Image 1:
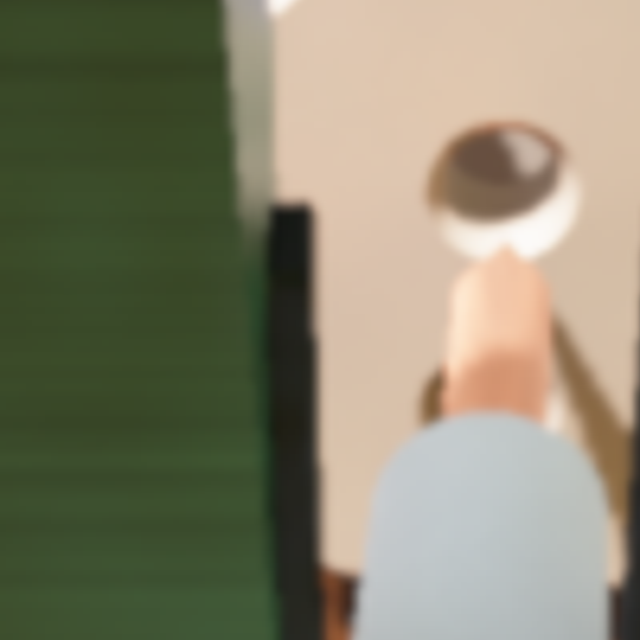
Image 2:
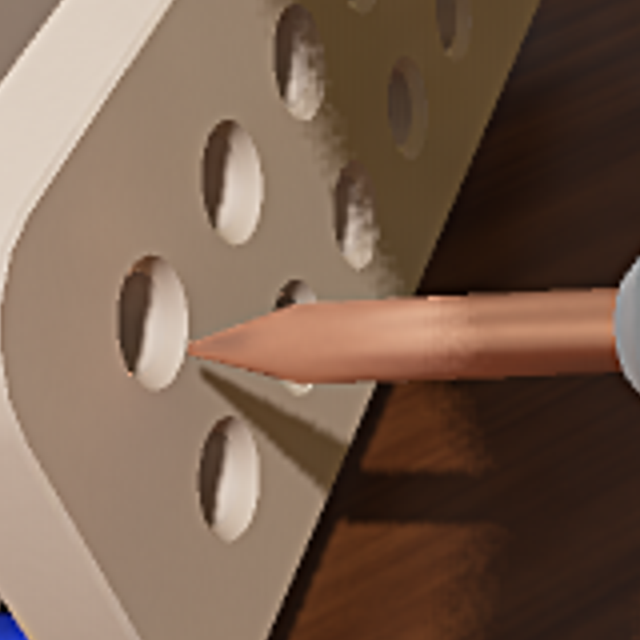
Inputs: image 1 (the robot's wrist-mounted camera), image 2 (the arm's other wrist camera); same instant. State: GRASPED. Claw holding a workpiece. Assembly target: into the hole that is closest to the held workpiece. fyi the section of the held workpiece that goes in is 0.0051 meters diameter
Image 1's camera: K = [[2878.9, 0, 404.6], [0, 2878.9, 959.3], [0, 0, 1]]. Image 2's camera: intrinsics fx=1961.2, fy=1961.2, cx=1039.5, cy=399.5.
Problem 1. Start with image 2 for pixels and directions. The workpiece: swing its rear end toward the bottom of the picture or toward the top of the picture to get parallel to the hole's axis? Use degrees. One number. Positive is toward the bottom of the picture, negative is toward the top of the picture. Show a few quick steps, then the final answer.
Tip at [190, 349]
20 mm back along its center line: [485, 336]
If it were straight, that would be at [501, 349]
The difference has a component of 13.6 px toward the top of the picture
At about 16.22 px/mm, that's 13.6 / 16.22 = 0.8 mm
Its rear end leans asin(0.8 / 20) = 2° that way, so its tip points toward the bottom of the picture
Final answer: 2

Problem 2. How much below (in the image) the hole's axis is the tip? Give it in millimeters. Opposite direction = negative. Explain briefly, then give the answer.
Tip at [190, 349], hole at [153, 322]
Gap along the axis ≈ 1.3 mm
Pushed straight in, it lands at [170, 349]
Its miss has a component of 26.5 px toward the bottom of the picture
Scale that way ≈ 16.0 px/mm
Offset = 26.5 / 16.0 = 1.7 mm
Final answer: 1.7

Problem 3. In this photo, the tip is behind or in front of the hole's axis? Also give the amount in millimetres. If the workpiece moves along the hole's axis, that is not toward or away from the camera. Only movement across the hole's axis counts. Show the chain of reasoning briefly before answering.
Image 2: tip at [190, 349], hole at [153, 322]
Image 1: tip at [506, 246], hole at [502, 191]
Let g be the gap along the axis, d the offset away from image 2's camera, and s the offset downward in image 2
s ≈ 1.7 mm
In image 2 it looks 2.1 mm out along the axis: 0.88 g + 0.48 d = 2.1
In image 1 it looks 0.1 mm across the axis (right is positive): 0.67 d - 0.74 s = 0.1
Solving: g = 1.3 mm, d = 2.0 mm
Final answer: 2.0 mm behind

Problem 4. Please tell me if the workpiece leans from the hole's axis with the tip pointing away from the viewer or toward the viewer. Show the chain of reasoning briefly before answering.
Tip at [190, 349]
20 mm back along its center line: [485, 336]
If it were straight, that would be at [501, 349]
The difference has a component of 13.3 px toward the viewer
At about 5.66 px/mm, that's 13.3 / 5.66 = 2.3 mm
Its rear end leans asin(2.3 / 20) = 7° that way, so its tip points away from the viewer
Final answer: away
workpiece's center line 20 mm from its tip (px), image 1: [496, 406]
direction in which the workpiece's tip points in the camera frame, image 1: [0.05, -0.60, 0.80]
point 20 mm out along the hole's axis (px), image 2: [468, 322]
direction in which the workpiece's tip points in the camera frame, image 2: [-0.98, 0.04, 0.19]
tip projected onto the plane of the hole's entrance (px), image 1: [506, 234]
